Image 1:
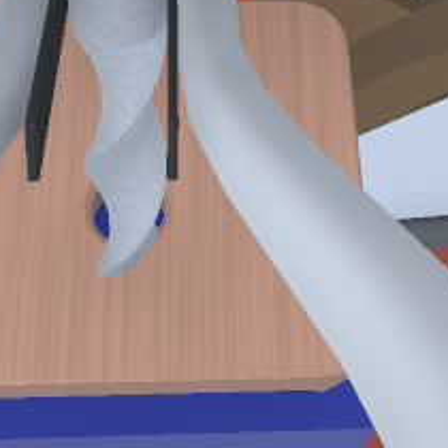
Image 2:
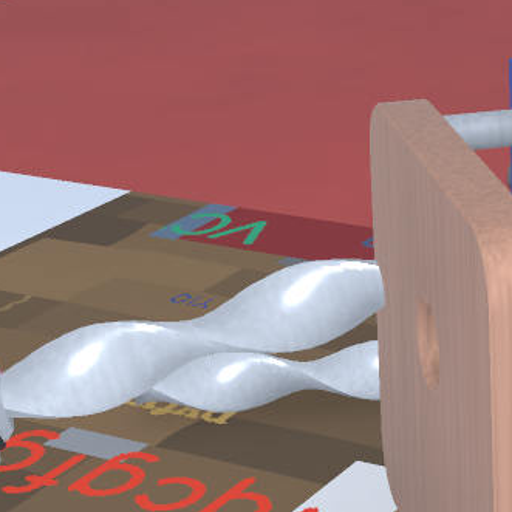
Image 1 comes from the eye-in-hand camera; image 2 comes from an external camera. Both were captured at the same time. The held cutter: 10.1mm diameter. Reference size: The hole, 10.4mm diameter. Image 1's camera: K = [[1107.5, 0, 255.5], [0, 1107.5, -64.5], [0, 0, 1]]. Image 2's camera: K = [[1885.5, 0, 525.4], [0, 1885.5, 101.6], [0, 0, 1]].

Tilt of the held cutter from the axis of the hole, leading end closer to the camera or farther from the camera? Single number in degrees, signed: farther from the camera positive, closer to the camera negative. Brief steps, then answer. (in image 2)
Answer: If it were straight, the held cutter would be seen about 80° from end-on
It's seen about 84° from end-on
Its tail end leans 84 - 80 = 4° farther from the camera, so its leading end points closer to the camera
Answer: -4

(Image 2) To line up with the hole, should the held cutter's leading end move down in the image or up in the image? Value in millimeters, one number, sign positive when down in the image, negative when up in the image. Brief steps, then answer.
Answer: Leading end at (379, 283), hole at (427, 344)
Gap along the axis ≈ 5.6 mm
Pushed straight in, it lands at (424, 278)
Its miss has a component of 65.7 px up in the image
Scale that way ≈ 8.28 px/mm
Offset = 65.7 / 8.28 = 7.9 mm
Answer: 7.9

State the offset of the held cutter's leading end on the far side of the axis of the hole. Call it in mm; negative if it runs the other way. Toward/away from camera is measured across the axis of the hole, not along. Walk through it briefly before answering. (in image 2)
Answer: Image 2: leading end at (379, 283), hole at (427, 344)
Image 1: leading end at (128, 249), hole at (128, 205)
Let g be the gap along the axis, d the offset away from image 2's camera, and s the offset downward in image 2
s ≈ -7.9 mm
In image 2 it looks 4.9 mm out along the axis: 0.98 g + 0.19 d = 4.9
In image 1 it looks -0.3 mm across the axis (right is positive): 0.95 d - 0.3 s = -0.3
Solving: g = 5.5 mm, d = -2.8 mm
Answer: -2.8

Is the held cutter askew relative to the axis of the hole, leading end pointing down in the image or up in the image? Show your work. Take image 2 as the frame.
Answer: Leading end at (379, 283)
30 mm back along its center line: (133, 357)
If it were straight, that would be at (125, 312)
The difference has a component of 44.7 px down in the image
At about 8.63 px/mm, that's 44.7 / 8.63 = 5.2 mm
Its tail end leans asin(5.2 / 30) = 10° that way, so its leading end points up in the image
Answer: up

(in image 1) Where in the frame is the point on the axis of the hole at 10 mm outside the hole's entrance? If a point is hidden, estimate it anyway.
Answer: (126, 176)

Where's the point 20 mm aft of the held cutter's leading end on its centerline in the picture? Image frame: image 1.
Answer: (124, 160)

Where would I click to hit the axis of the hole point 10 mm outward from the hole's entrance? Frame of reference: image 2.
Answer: (346, 354)

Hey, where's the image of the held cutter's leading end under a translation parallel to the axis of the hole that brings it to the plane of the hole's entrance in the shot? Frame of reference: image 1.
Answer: (129, 264)

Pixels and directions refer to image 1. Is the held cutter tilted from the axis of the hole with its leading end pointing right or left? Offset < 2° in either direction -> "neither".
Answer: neither
